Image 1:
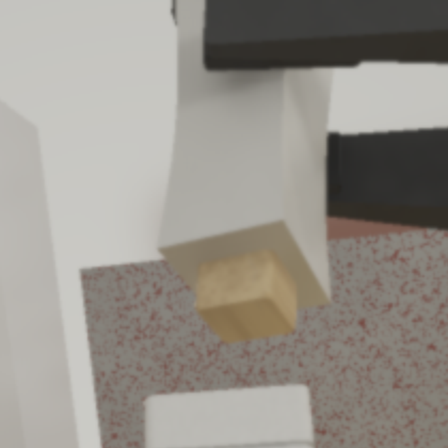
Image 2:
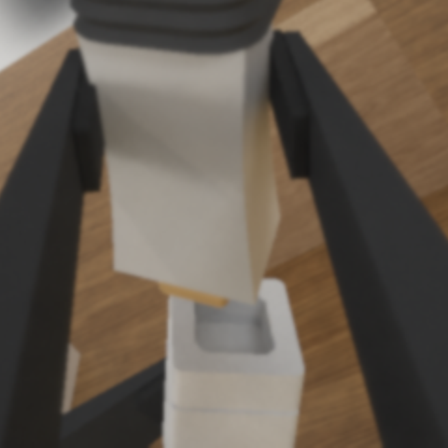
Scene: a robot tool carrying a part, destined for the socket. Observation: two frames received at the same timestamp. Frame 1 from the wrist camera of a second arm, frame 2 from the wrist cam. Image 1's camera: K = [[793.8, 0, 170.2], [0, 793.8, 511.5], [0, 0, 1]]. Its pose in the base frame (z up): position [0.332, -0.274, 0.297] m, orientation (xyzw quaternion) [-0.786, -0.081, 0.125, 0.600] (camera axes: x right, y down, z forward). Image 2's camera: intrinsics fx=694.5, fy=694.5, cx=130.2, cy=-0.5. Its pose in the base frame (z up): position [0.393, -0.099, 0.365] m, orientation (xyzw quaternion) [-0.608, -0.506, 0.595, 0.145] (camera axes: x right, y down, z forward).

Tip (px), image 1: (246, 321)
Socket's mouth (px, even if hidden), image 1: (227, 428)
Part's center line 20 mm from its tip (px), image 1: (251, 199)
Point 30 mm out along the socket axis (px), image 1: (217, 258)
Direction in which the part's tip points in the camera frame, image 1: [-0.06, 0.97, -0.24]
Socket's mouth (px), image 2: (232, 321)
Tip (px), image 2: (202, 274)
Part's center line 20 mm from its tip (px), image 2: (194, 181)
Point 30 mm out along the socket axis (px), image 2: (244, 179)
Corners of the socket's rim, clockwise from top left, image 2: (193, 292), (264, 295), (275, 353), (197, 350)
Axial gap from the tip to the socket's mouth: 1.35 cm
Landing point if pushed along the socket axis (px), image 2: (197, 336)
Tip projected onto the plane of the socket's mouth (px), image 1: (252, 405)
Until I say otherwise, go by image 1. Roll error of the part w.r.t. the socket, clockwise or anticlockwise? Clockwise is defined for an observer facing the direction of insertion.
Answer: Clockwise
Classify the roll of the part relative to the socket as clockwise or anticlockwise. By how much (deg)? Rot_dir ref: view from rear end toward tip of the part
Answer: 21 degrees clockwise
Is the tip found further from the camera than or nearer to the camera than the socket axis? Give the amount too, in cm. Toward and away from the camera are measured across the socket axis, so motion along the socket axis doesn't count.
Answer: 0.63 cm nearer
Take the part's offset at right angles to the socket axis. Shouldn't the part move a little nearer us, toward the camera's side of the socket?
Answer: No
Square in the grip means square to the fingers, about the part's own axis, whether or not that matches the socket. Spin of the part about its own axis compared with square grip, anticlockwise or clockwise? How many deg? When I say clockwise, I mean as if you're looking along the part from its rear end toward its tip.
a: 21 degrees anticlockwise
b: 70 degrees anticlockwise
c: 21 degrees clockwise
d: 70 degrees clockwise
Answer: c
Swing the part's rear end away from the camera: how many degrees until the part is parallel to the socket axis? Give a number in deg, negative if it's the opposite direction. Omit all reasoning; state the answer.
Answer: 7
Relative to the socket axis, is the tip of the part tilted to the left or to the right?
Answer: Left
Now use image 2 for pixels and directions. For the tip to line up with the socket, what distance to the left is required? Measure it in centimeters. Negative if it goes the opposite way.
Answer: -0.58
